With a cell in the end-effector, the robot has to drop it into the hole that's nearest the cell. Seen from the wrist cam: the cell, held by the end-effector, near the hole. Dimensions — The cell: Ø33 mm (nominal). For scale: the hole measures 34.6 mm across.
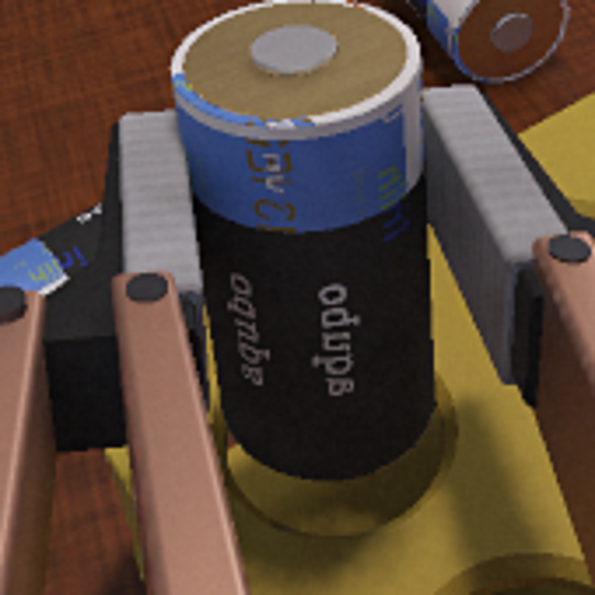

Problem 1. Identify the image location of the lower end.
(326, 394)
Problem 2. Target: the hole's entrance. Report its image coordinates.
(331, 423)
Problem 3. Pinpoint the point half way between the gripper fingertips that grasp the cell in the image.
(300, 154)
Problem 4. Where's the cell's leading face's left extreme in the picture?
(221, 404)
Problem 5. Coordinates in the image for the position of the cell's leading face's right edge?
(433, 383)
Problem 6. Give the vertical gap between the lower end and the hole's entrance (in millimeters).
5.6
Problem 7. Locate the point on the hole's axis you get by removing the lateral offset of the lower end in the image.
(328, 400)
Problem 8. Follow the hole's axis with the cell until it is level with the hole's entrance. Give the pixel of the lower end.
(330, 417)
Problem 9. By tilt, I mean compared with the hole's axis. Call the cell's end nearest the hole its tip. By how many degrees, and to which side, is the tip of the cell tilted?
2° to the left
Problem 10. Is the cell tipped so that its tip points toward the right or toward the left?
Its tip points toward the left.
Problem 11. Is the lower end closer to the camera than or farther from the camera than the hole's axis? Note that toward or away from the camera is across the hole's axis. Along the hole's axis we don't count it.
Farther
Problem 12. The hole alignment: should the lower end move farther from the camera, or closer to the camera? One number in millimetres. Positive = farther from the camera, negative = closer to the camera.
-1.1
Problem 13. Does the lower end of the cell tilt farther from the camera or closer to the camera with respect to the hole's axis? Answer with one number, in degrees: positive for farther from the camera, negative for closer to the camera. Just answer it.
-7
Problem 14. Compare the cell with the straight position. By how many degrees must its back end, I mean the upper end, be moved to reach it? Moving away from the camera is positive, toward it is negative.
-7°
